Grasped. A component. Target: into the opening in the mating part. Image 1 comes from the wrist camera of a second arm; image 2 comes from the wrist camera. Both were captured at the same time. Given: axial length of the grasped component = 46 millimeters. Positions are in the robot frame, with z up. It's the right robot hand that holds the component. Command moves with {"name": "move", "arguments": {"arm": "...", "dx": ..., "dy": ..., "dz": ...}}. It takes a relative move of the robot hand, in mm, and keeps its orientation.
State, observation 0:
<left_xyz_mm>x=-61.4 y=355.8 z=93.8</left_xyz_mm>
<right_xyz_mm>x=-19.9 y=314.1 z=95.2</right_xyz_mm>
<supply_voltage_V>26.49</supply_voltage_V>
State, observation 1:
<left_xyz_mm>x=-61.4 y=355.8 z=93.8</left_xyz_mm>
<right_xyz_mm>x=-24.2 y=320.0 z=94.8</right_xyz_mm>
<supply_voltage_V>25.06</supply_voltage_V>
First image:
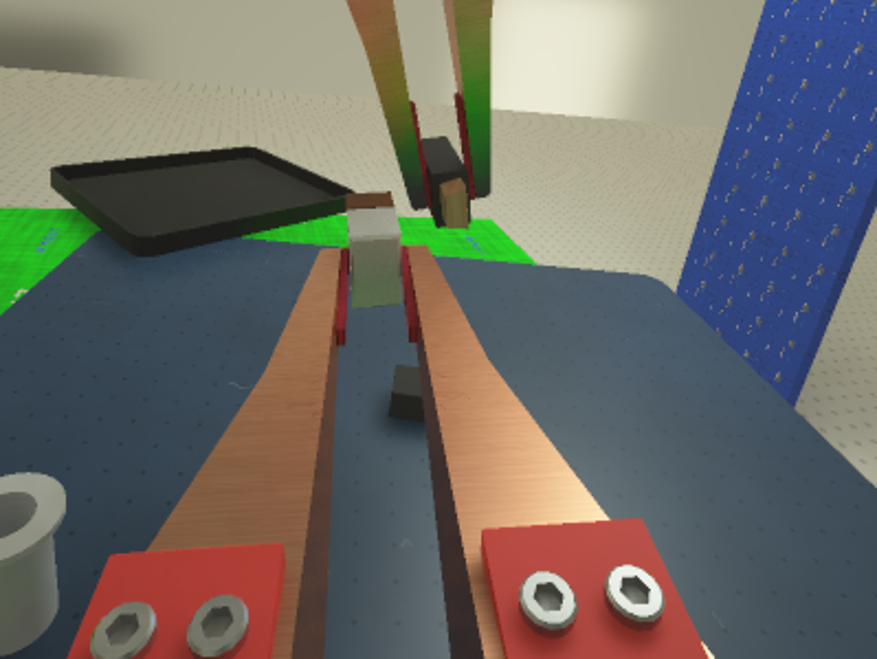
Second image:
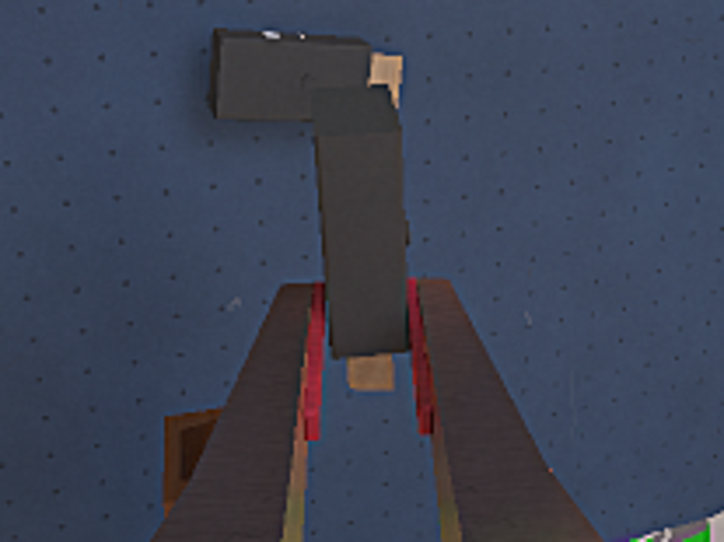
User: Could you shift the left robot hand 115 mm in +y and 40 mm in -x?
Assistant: {"name": "move", "arguments": {"arm": "left", "dx": -40.0, "dy": 115.0, "dz": 0.0}}
